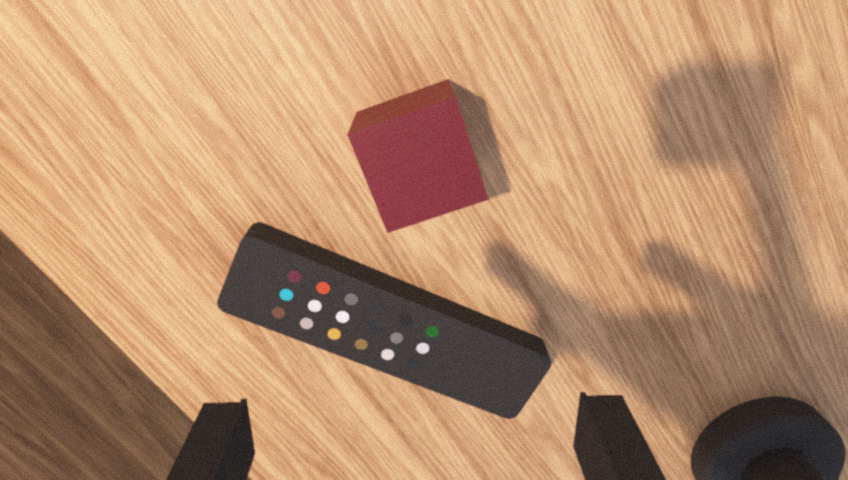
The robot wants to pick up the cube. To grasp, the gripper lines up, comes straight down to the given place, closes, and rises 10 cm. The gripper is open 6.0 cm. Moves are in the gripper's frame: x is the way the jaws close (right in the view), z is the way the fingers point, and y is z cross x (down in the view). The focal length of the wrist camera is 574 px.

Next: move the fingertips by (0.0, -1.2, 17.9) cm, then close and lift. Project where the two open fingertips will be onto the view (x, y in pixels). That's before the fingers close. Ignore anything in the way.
(345, 133) and (475, 131)

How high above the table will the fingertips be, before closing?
2.4 cm

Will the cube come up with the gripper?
Yes.
